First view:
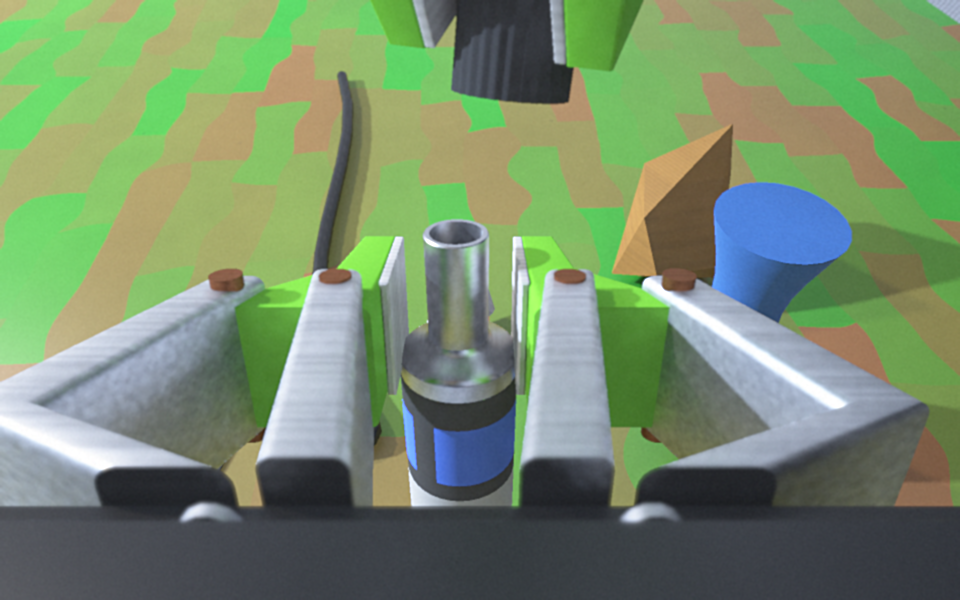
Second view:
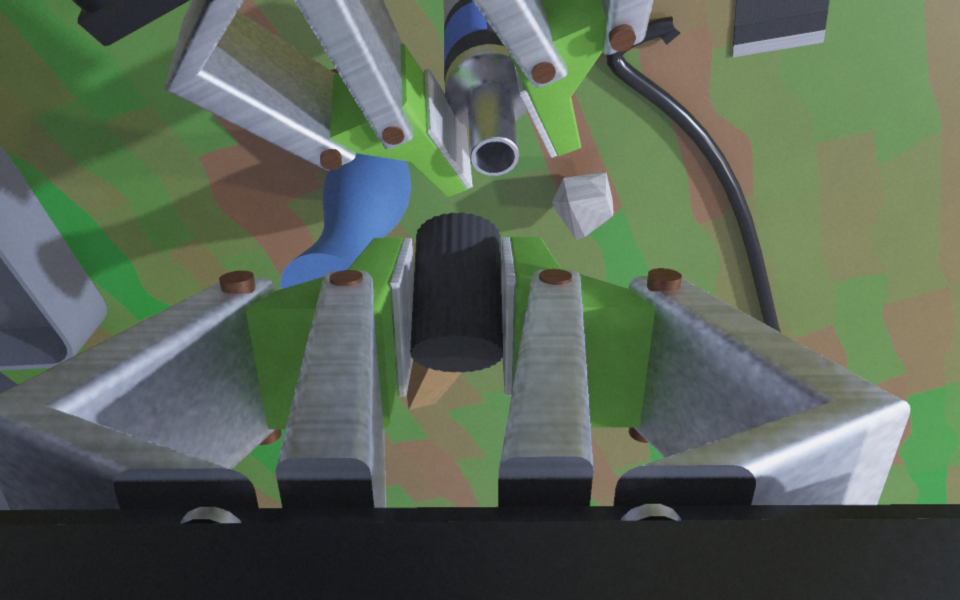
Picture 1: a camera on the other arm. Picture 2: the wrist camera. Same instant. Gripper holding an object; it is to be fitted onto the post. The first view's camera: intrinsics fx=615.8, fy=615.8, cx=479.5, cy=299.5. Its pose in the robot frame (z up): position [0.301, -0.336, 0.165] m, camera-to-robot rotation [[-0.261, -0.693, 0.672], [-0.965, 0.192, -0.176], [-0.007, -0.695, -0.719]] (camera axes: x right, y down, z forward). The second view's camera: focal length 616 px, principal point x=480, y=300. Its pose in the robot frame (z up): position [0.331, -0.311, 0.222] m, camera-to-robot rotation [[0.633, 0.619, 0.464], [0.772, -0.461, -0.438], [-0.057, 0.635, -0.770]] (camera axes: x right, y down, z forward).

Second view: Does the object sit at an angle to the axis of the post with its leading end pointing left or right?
Right
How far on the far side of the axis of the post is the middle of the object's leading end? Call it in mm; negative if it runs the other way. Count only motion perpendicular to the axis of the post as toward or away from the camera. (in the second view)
+1
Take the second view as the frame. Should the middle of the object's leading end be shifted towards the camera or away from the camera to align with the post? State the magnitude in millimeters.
Towards, 1 mm
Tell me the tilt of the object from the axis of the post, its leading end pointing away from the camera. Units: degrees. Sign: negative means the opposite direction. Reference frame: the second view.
-9
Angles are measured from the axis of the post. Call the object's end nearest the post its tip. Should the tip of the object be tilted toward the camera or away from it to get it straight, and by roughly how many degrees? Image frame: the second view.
Away from the camera, 9°
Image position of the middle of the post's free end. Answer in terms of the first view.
x=456, y=232
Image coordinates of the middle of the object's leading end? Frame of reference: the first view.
x=509, y=95
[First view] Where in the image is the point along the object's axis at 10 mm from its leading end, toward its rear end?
x=518, y=14
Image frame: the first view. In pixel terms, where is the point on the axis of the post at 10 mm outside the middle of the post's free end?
x=454, y=171
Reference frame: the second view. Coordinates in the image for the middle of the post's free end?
x=494, y=157
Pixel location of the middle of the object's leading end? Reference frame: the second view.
x=458, y=237
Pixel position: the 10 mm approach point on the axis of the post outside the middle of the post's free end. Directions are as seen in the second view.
x=497, y=190
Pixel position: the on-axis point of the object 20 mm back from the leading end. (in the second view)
x=457, y=332
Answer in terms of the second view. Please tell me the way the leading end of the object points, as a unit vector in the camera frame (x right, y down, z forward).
[-0.01, -0.88, 0.48]
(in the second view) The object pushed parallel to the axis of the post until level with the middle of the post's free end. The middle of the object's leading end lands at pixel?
x=456, y=162
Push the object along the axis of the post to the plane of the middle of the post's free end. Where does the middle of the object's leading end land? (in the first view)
x=506, y=239
